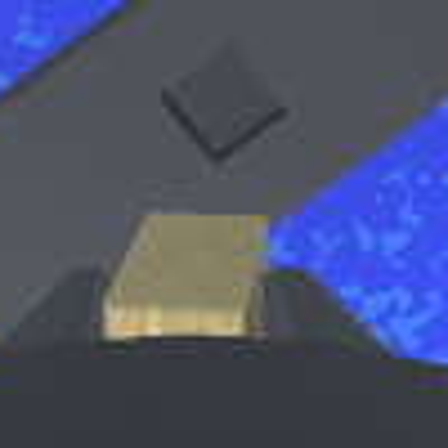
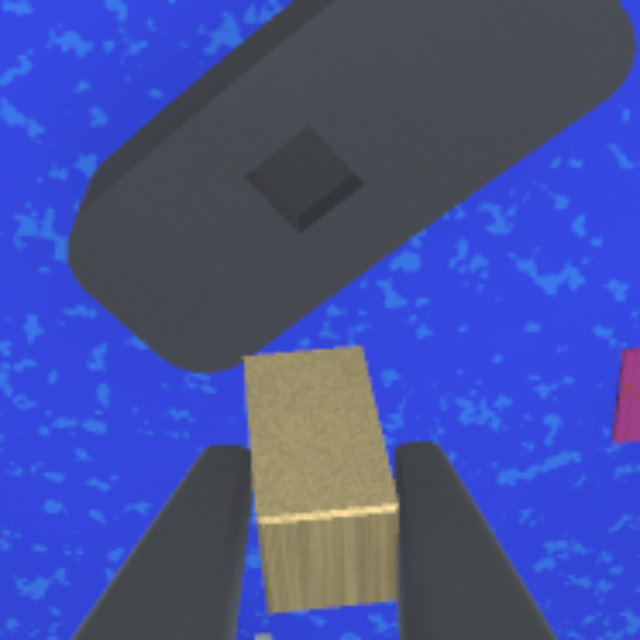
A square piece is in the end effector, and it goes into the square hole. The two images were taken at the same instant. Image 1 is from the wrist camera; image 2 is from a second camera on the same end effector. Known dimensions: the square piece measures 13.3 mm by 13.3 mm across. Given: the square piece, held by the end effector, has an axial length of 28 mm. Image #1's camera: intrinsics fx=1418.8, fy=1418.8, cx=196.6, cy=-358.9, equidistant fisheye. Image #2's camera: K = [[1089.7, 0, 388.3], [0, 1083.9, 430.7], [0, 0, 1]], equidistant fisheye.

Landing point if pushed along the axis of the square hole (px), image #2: (300, 174)

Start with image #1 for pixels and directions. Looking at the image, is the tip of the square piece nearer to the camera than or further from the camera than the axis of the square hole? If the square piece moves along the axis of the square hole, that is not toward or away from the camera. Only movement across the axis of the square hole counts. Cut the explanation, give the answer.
Further

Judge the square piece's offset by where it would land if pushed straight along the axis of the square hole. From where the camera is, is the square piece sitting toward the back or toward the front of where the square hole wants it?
back
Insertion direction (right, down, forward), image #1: [0.05, 0.05, 1.00]
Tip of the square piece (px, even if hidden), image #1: (208, 268)
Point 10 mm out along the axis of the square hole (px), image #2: (305, 206)
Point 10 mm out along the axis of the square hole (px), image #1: (220, 124)
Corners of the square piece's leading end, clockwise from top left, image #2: (247, 357), (357, 347), (359, 432), (255, 442)
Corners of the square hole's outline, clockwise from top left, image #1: (158, 97), (230, 43), (287, 113), (215, 166)
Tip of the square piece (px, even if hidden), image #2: (305, 396)
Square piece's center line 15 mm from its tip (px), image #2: (317, 480)
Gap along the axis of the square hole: 63.2 mm
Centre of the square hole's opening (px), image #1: (222, 105)
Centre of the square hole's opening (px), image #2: (304, 180)

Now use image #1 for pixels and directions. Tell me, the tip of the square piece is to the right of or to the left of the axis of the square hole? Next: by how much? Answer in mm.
0.8 mm right
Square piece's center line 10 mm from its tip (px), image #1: (197, 302)
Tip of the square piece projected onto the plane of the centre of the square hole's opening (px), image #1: (227, 113)

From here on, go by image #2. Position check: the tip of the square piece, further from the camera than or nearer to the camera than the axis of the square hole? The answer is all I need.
Nearer

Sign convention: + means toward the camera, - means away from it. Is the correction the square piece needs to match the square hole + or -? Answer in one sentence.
The correction is -.
